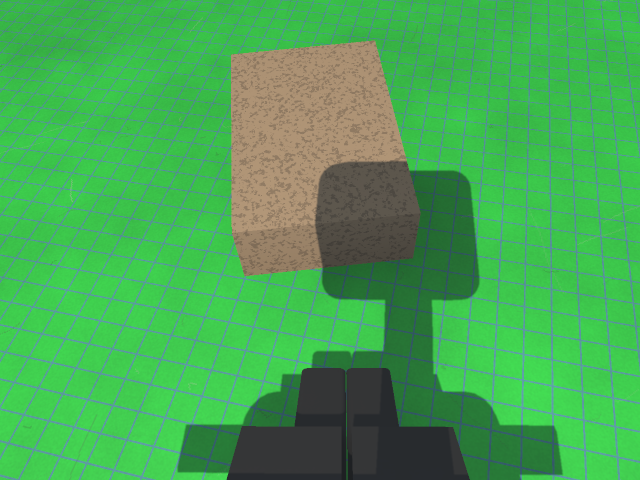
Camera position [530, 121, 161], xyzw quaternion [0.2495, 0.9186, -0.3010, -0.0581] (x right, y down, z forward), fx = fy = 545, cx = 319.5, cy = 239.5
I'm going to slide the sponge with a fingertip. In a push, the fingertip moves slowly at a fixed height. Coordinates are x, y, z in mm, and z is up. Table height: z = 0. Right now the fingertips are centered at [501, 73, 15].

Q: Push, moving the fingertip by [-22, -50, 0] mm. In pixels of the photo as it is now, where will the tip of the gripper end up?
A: [324, 224]

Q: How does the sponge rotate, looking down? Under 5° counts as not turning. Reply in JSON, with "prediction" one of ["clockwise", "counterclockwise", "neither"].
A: {"prediction": "neither"}

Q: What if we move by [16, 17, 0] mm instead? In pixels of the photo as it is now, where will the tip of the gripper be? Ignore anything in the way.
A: [324, 467]

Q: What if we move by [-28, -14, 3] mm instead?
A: [402, 292]
